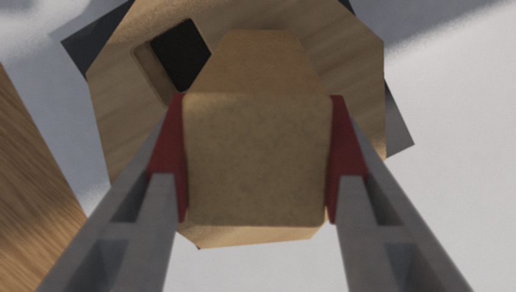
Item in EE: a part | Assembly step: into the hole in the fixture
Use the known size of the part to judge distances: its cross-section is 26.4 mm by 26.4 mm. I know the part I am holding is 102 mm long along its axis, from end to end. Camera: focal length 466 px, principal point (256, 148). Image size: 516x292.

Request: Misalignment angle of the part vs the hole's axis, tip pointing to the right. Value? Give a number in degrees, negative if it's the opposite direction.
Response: 1
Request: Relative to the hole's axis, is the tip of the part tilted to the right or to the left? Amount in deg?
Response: Right, 1°
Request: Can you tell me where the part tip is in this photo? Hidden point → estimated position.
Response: (260, 64)
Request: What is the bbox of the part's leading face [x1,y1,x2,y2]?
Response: [227, 30, 294, 96]
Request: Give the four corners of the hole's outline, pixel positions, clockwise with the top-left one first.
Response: (130, 50), (189, 15), (224, 77), (167, 109)
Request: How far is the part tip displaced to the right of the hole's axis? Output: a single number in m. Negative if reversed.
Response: 0.0326
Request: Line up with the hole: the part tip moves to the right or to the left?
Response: Left
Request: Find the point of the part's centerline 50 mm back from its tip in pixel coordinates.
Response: (259, 95)
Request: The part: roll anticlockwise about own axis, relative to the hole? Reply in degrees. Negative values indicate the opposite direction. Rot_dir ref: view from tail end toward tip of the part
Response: -29
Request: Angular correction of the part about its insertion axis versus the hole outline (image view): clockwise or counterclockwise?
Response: counterclockwise
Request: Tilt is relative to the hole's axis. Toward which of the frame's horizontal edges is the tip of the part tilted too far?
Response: Toward the top edge
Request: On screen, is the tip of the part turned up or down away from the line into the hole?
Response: up
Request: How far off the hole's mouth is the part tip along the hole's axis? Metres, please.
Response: Hard to tell when looking along the axis: about 0.0000 to 0.0140 m. A side view would settle it.
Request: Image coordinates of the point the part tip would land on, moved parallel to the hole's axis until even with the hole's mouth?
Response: (260, 63)
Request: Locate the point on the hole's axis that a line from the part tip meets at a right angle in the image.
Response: (176, 65)
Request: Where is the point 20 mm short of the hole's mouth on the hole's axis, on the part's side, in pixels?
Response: (168, 72)
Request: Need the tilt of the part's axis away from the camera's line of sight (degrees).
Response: 10°
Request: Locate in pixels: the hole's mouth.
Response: (177, 64)
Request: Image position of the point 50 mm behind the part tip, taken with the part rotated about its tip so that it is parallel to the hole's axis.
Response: (260, 89)
